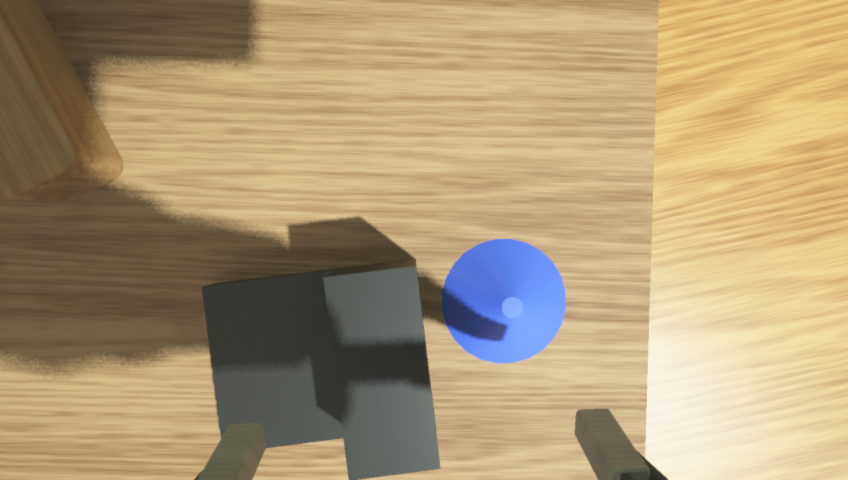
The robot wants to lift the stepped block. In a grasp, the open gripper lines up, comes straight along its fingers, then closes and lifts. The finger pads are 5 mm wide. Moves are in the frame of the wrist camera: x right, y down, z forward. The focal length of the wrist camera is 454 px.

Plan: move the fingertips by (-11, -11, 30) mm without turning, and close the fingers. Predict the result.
It's held firmly, and lifts cleanly.
